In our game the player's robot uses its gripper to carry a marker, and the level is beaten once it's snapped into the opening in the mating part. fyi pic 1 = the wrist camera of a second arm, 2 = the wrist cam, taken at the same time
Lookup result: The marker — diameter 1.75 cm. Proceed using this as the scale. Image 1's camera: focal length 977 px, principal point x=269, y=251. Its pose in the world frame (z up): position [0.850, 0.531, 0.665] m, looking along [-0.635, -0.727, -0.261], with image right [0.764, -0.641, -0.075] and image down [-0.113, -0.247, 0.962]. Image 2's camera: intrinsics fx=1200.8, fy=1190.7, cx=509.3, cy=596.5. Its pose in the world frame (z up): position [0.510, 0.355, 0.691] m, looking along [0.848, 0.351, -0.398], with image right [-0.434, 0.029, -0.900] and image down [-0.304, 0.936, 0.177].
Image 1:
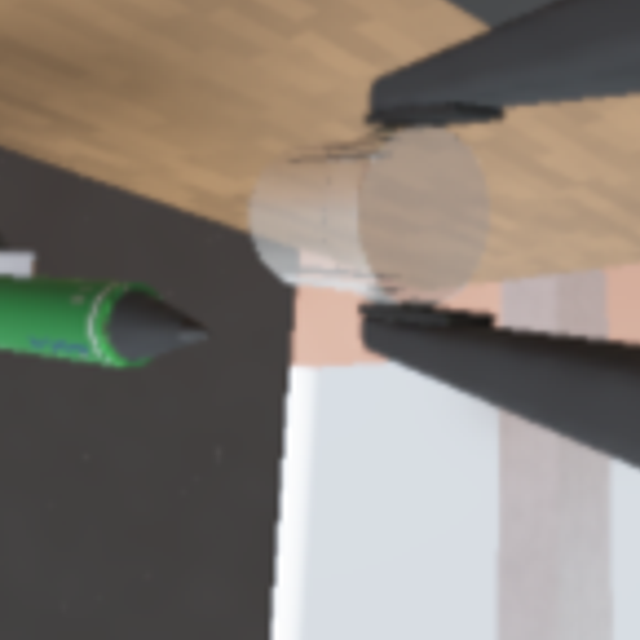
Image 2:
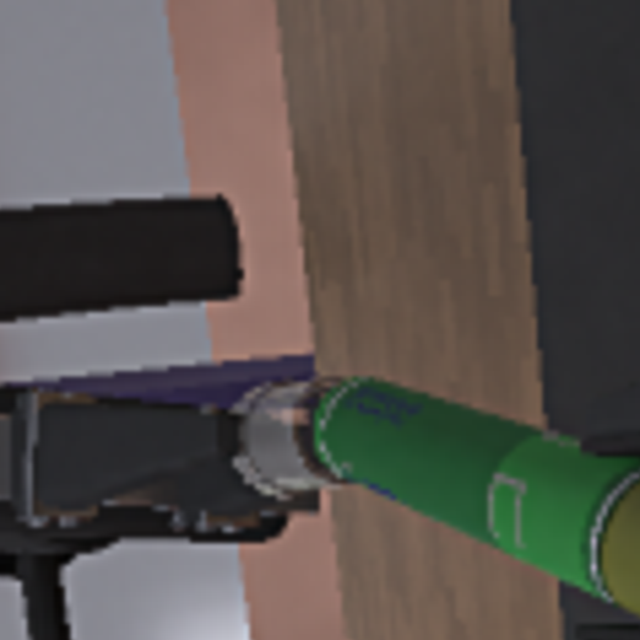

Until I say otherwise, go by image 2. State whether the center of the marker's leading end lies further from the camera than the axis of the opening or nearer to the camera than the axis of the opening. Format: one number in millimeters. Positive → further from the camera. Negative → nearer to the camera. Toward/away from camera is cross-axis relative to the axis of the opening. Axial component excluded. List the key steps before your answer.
Image 2: leading end at x=308, y=408, opening at x=340, y=430
Image 1: leading end at x=207, y=332, opening at x=306, y=215
Let g be the gap along the axis, d the offset away from image 2's camera, and s the offset downward in image 2
s ≈ -5.4 mm
In image 2 it looks -4.9 mm out along the axis: 0.48 g + 0.88 d + 0.02 s = -4.9
In image 1 it looks 18.8 mm out along the axis: 0.59 g - 0.23 d + 0.77 s = 18.8
Solving: g = 30.3 mm, d = -22.0 mm
Final answer: -22.0
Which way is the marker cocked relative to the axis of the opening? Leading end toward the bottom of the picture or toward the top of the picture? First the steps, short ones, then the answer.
Leading end at x=308, y=408
50 mm back along its center line: x=451, y=463
If it were straight, that would be at x=464, y=376
The difference has a component of 82.5 px toward the bottom of the picture
At about 6.82 px/mm, that's 82.5 / 6.82 = 12.1 mm
Its tail end leans asin(12.1 / 50) = 14° that way, so its leading end points toward the top of the picture
Final answer: up
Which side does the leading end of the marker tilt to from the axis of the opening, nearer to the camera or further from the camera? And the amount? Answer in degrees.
further, 5°
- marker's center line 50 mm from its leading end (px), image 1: x=50, y=315
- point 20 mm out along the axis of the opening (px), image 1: x=241, y=215
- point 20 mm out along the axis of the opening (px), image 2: x=388, y=422
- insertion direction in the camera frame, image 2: [-0.59, -0.04, 0.81]
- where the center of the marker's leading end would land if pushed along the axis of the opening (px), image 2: x=239, y=422
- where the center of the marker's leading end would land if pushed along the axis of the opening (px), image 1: x=300, y=351
